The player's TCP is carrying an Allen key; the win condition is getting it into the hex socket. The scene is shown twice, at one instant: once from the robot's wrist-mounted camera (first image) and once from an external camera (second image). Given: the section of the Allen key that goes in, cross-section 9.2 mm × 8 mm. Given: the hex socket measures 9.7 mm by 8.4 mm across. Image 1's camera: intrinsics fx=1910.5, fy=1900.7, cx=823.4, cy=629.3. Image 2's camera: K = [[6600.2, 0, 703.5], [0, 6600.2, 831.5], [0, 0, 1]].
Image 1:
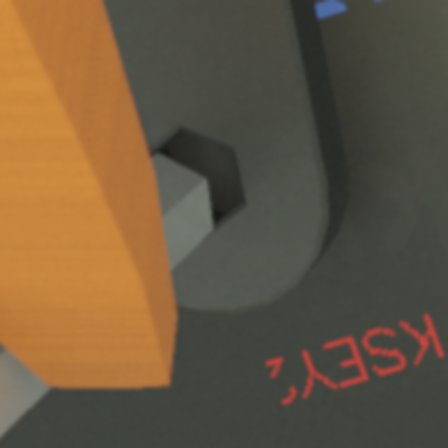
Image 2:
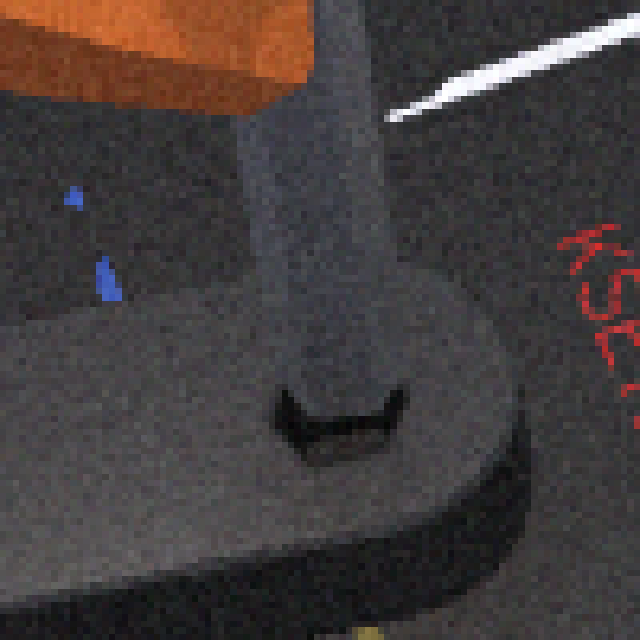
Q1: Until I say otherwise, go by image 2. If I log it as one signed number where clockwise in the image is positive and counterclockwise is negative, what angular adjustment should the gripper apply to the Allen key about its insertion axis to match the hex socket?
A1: -6°
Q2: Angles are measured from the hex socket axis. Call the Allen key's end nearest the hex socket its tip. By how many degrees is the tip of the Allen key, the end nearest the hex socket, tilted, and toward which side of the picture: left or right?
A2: 2° to the left
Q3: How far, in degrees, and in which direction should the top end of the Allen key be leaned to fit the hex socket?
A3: 2° to the left
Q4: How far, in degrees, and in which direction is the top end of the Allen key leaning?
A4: 2° to the right
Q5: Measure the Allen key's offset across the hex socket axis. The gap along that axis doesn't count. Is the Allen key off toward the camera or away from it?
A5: toward
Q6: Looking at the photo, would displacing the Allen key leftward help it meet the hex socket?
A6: Yes
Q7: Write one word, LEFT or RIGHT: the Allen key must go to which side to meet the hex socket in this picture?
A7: LEFT
